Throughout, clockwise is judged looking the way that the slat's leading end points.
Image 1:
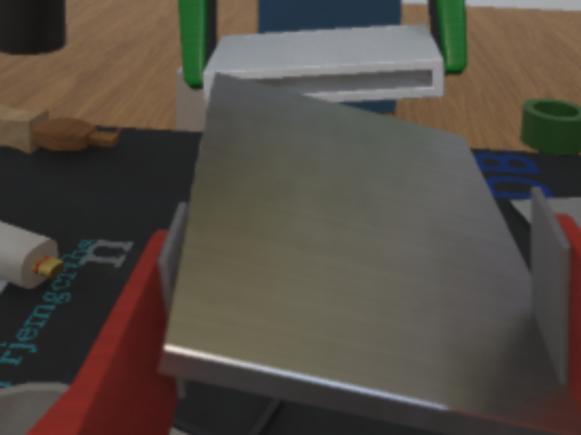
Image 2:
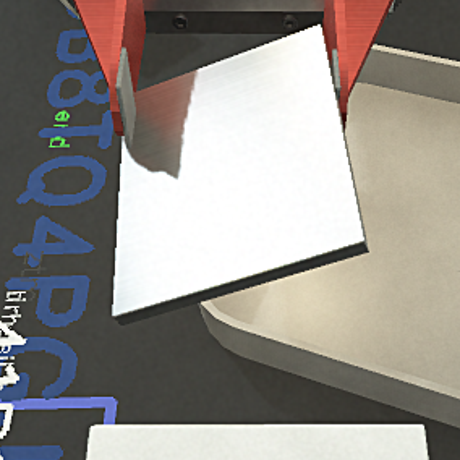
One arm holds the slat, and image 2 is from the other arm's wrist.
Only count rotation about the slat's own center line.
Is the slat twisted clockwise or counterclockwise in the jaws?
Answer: clockwise
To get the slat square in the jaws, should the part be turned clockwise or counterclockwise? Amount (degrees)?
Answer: 21° counterclockwise
